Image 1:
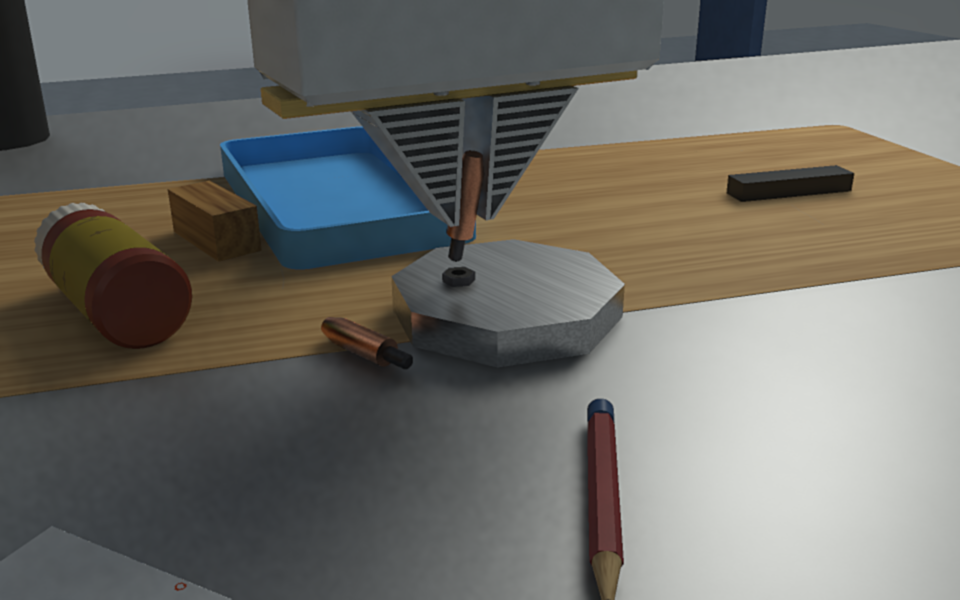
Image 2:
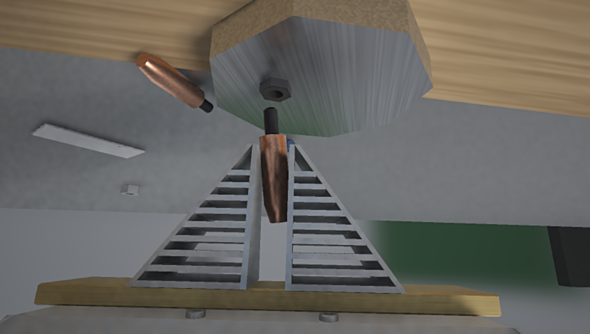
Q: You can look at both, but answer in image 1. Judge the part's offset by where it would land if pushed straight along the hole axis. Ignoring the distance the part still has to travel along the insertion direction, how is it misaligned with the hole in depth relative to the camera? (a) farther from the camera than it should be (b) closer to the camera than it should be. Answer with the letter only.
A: b
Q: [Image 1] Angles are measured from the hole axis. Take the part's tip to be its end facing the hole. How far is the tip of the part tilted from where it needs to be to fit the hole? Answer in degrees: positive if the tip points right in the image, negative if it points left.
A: -9.8°
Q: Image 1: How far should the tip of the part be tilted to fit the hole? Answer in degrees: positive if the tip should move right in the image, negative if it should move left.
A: +9.8°
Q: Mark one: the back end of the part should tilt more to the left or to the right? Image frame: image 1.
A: left
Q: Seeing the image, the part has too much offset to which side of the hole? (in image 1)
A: The left
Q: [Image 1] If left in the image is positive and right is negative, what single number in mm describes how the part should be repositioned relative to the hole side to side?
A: -1 mm
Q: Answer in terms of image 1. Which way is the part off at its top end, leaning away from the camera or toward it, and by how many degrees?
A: Toward the camera, 7.1°
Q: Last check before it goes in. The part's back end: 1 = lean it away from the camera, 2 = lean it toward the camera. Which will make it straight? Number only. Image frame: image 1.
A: 1
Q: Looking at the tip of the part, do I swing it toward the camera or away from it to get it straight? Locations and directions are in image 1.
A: Toward
